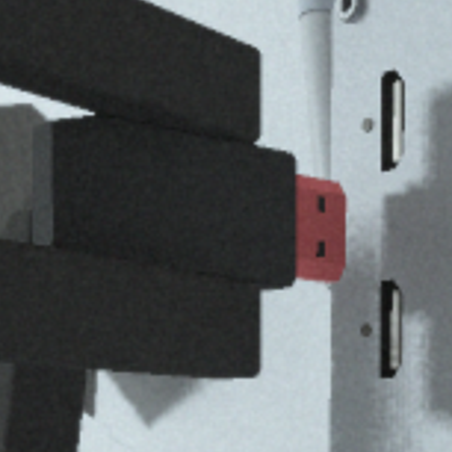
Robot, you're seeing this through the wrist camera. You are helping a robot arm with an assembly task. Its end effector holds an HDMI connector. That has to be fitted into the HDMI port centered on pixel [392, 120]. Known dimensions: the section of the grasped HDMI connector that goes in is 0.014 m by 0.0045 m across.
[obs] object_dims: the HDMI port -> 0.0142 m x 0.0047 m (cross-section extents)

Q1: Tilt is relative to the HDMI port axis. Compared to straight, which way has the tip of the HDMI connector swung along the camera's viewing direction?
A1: Toward the camera
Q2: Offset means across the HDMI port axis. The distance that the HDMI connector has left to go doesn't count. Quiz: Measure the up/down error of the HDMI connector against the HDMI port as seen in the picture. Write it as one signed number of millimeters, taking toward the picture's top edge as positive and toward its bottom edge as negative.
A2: -17.0 mm
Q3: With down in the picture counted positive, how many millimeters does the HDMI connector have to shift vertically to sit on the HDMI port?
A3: -17.0 mm
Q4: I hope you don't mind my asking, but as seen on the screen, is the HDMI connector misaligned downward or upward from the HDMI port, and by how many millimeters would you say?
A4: Downward, 17.0 mm
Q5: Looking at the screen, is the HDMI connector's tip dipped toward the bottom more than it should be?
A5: No
